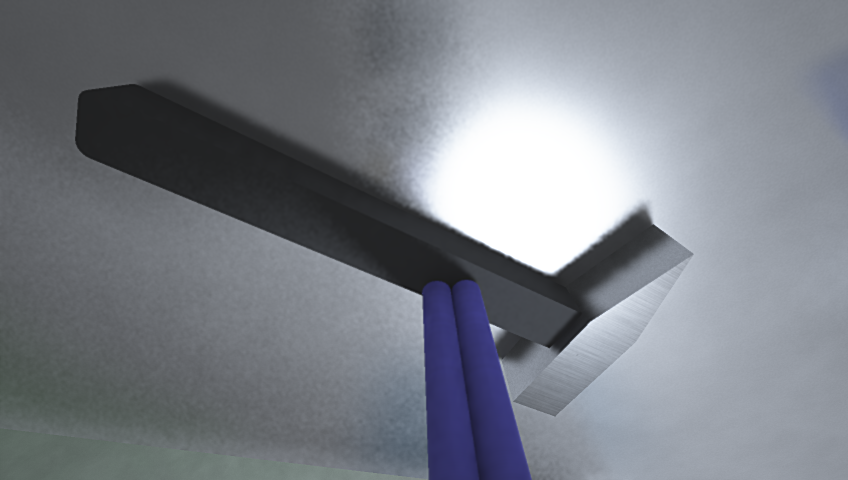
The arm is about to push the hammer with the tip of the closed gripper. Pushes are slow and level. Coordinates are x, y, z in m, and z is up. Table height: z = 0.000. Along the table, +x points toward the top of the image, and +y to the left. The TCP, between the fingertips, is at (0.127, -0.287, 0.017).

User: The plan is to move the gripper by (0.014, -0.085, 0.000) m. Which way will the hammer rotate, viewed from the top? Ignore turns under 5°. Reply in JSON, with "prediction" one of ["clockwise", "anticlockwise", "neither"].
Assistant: {"prediction": "clockwise"}
